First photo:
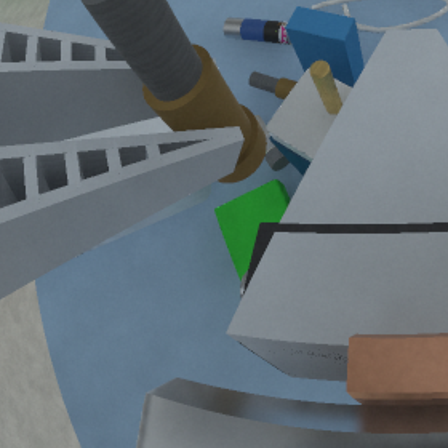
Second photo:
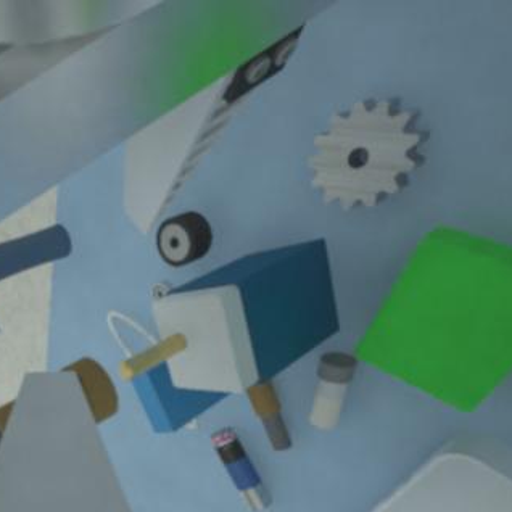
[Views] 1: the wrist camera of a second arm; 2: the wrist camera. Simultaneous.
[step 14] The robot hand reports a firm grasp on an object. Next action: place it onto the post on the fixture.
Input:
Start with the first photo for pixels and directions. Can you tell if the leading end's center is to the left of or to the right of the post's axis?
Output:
Left

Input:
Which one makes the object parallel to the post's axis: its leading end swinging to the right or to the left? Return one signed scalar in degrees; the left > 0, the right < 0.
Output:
-1

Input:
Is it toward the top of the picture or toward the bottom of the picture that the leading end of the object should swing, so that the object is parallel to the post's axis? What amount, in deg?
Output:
Up, 6 degrees

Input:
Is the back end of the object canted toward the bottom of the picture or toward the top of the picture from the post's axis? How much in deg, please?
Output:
Up, 6 degrees

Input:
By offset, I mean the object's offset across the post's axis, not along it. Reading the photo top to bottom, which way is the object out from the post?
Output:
Toward the bottom

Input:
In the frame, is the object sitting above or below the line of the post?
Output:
Below
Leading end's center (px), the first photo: (233, 149)
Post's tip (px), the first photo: (318, 67)
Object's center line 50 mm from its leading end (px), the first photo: (150, 38)
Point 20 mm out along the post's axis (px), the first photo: (309, 44)
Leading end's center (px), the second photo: (98, 386)
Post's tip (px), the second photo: (123, 372)
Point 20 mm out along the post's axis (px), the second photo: (94, 388)
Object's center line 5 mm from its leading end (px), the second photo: (86, 392)
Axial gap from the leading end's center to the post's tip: 55 mm
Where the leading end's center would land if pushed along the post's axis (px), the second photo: (203, 328)
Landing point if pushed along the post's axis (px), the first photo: (285, 192)
